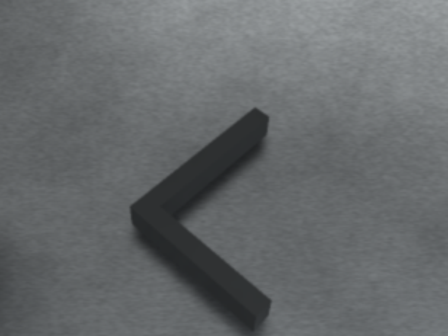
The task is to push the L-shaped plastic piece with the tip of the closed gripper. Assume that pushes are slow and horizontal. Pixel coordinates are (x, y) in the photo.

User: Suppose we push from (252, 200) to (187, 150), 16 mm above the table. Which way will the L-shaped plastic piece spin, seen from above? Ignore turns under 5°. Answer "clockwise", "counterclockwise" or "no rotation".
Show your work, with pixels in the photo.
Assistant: In the photo, it goes mostly left.
The center of mass is at (204, 207). Projected to the push's height, it's at (204, 202).
The push's line passes above the center of mass.
Pushing left, above the center of mass, turns it counterclockwise.
Answer: counterclockwise
